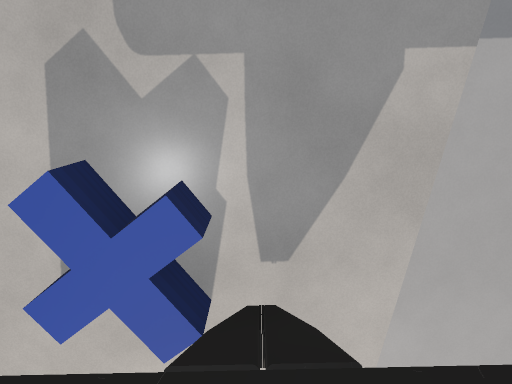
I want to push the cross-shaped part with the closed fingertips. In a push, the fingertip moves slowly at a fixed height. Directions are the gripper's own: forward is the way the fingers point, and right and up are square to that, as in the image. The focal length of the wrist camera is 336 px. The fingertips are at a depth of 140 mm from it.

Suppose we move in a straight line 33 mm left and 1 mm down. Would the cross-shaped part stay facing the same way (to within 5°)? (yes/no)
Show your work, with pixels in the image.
The push goes from (261, 322) to (181, 327).
In the image, it goes mostly left.
The center of mass is at (123, 259).
The push's line passes below the center of mass.
Pushing left, below the center of mass, turns it clockwise.
Answer: no
